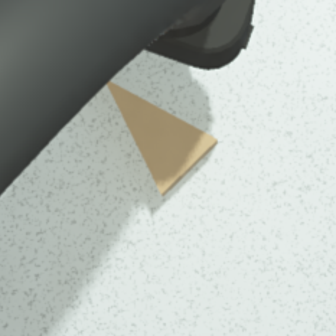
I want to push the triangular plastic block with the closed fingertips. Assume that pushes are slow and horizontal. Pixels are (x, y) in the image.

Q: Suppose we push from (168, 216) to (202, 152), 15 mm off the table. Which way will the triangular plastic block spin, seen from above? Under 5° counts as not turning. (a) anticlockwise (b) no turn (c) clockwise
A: a
